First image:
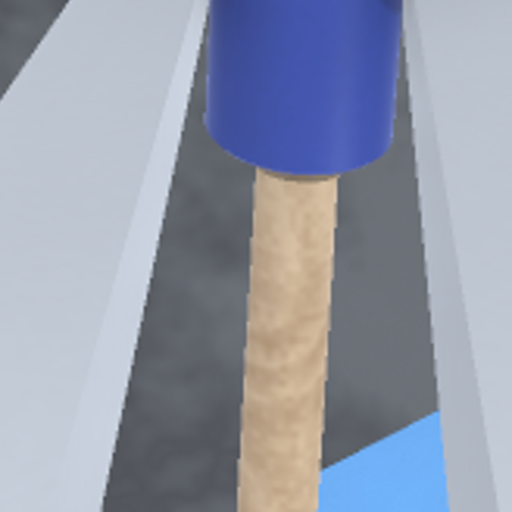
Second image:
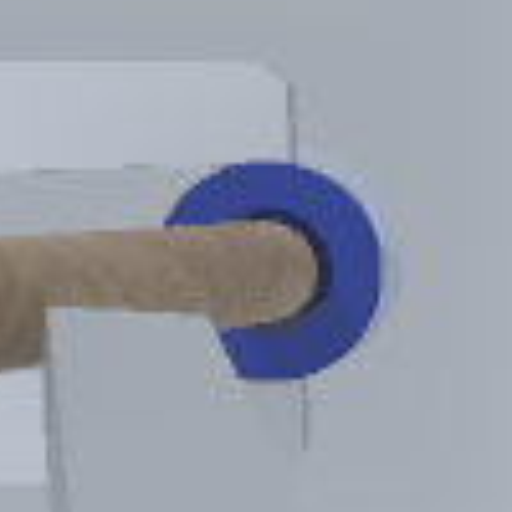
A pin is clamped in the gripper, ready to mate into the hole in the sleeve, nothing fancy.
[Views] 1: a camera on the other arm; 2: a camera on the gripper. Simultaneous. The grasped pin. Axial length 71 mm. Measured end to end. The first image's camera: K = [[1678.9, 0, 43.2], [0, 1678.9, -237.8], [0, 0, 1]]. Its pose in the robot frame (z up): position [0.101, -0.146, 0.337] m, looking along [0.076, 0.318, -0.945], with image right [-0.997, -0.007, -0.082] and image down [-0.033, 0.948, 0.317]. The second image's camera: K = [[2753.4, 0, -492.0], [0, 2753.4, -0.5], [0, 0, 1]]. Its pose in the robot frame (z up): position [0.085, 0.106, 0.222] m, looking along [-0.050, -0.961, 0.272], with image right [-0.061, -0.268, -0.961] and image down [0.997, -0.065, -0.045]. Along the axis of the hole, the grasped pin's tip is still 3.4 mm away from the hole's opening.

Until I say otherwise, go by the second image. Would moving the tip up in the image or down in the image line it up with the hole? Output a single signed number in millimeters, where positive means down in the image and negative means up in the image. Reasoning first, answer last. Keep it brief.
Tip at (265, 270), hole at (266, 271)
Gap along the axis ≈ 3.4 mm
Pushed straight in, it lands at (267, 269)
Its miss has a component of 1.8 px up in the image
Scale that way ≈ 15.62 px/mm
Offset = 1.8 / 15.62 = 0.1 mm
=> 0.1
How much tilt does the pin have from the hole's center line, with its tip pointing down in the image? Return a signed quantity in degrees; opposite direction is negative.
0
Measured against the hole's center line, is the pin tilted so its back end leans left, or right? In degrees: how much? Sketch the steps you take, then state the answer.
Tip at (265, 270)
50 mm back along its center line: (9, 303)
If it were straight, that would be at (223, 301)
The difference has a component of 215.7 px left
At about 21.89 px/mm, that's 215.7 / 21.89 = 9.9 mm
Its back end leans asin(9.9 / 50) = 11° that way, so its tip points right
=> 11° left
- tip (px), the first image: (297, 168)
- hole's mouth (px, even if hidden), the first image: (297, 129)
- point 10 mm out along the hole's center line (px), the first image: (291, 244)
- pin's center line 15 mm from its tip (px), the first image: (286, 355)
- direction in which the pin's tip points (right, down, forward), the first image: [0.04, -0.99, -0.09]
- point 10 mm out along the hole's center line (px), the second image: (259, 275)
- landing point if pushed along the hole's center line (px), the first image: (299, 129)
